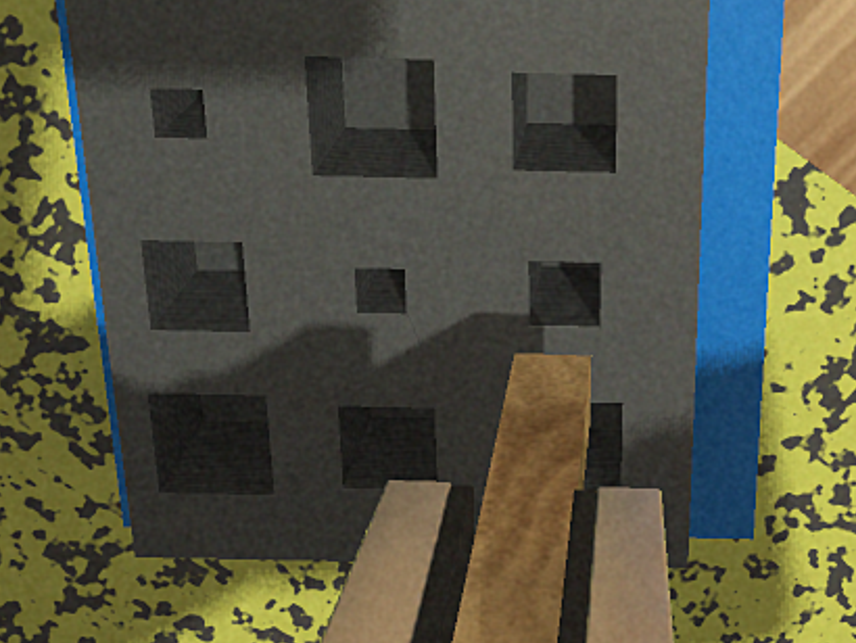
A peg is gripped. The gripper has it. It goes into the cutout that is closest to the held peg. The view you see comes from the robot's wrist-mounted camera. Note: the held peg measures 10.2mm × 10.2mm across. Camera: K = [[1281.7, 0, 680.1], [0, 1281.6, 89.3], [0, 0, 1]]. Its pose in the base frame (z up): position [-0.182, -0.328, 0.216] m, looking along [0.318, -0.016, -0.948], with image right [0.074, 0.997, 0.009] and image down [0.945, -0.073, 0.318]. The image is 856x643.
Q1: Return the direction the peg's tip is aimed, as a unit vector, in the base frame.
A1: [0.00, 0.00, -1.00]

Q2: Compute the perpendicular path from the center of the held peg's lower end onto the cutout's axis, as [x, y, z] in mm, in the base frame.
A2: [-3.0, 0.3, 0.0]

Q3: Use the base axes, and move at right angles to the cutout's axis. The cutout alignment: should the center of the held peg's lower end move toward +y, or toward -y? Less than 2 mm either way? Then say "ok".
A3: ok

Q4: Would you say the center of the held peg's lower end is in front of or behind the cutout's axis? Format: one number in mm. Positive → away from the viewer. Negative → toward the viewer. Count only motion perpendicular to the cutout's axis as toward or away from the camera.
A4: +3

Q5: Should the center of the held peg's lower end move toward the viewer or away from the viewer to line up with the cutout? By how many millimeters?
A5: Toward, 3 mm

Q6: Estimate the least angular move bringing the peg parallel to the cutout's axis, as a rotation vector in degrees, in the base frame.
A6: [0, 0, 0]
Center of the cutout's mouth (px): (564, 295)
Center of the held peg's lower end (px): (552, 388)
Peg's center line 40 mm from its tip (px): (521, 591)
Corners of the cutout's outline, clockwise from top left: (528, 262), (600, 263), (599, 327), (528, 325)
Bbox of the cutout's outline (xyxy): [528, 262, 600, 327]
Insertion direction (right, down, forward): [-0.01, -0.32, 0.95]
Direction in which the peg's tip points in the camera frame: [-0.01, -0.31, 0.95]
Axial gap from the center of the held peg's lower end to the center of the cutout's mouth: 21 mm
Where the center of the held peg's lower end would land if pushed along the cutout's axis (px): (564, 313)
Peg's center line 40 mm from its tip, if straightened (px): (519, 592)
